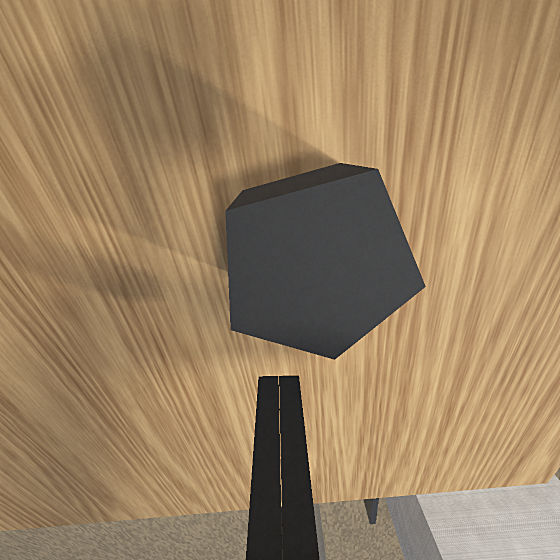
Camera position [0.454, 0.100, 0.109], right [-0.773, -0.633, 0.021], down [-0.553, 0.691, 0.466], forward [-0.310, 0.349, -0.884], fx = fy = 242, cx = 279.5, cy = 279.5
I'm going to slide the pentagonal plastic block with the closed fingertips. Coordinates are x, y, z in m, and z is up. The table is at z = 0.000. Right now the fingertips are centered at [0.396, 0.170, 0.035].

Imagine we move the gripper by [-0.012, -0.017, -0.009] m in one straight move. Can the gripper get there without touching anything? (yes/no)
yes

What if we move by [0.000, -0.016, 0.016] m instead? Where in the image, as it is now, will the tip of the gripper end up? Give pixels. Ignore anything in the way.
[307, 397]

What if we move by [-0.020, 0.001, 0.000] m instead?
[309, 402]

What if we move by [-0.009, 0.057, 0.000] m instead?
[224, 448]
